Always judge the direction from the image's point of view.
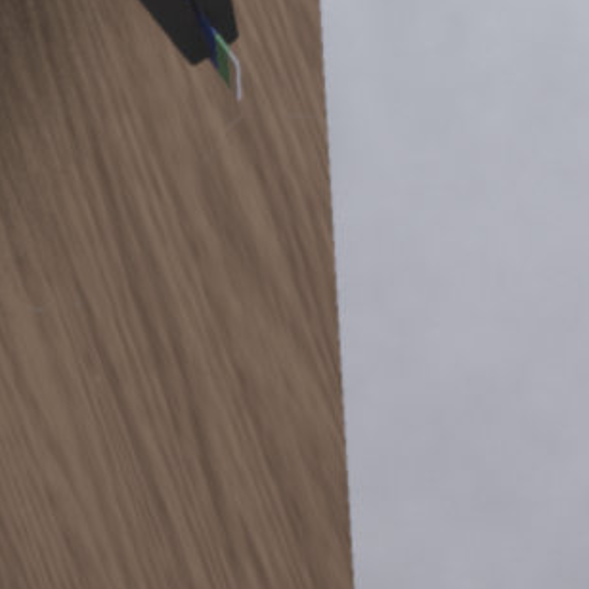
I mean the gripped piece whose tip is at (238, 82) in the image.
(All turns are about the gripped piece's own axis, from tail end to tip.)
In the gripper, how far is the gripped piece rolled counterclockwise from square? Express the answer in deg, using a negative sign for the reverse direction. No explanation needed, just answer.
-5
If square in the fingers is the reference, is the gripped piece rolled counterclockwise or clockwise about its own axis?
Clockwise
